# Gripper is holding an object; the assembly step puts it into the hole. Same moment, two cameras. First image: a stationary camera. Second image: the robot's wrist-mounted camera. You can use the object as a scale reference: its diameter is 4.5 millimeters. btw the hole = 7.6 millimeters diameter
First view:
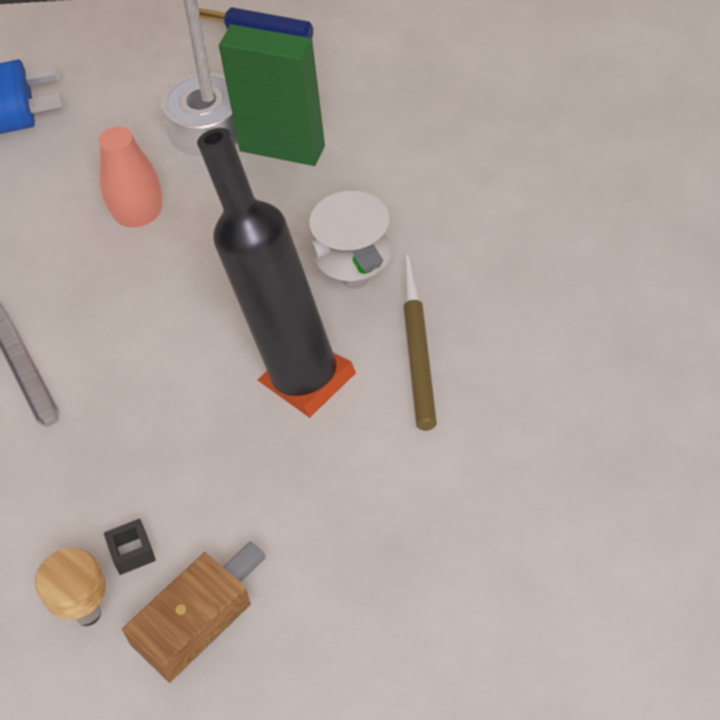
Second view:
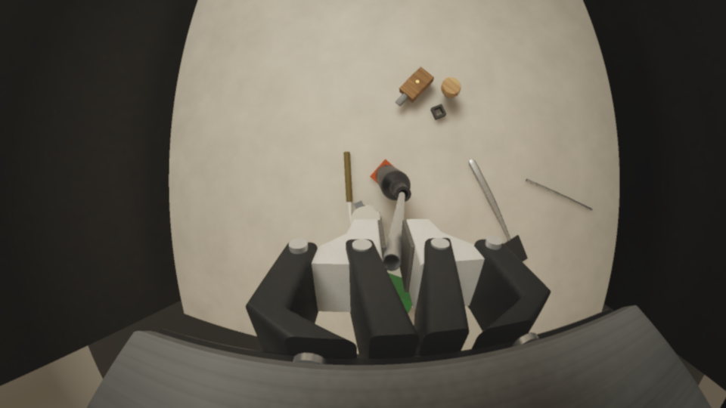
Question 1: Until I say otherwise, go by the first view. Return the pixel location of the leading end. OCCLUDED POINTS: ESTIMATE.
(208, 97)

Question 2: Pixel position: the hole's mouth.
(213, 138)

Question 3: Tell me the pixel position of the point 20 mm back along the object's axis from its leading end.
(199, 51)

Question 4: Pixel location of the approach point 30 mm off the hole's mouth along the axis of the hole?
(187, 70)

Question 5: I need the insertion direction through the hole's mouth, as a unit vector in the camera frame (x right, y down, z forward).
[0.23, 0.68, 0.69]

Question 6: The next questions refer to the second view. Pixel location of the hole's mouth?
(403, 194)

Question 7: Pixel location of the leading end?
(401, 195)

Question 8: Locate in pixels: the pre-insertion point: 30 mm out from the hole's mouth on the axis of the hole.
(410, 202)

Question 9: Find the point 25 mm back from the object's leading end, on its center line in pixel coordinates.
(401, 199)

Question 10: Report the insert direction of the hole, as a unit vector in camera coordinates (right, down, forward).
[0.00, -0.19, 0.98]

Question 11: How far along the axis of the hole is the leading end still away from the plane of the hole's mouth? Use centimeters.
1.90 cm

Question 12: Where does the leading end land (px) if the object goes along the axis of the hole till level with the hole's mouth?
(398, 190)

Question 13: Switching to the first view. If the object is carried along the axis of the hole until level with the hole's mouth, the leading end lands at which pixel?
(224, 140)

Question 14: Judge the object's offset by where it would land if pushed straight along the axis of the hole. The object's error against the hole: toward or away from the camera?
Toward

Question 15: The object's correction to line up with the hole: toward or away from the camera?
Away

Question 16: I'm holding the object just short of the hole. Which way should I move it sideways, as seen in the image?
Left.

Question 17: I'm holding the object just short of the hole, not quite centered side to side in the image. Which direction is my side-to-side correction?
Leftward.

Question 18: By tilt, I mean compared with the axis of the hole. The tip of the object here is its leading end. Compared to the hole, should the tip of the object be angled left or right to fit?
Right.

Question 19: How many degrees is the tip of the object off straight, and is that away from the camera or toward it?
6.8°, away from the camera

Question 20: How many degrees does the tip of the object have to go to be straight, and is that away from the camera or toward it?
6.8°, toward the camera

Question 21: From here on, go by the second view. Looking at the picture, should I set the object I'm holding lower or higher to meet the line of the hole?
lower

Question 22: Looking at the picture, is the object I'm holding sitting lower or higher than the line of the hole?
higher
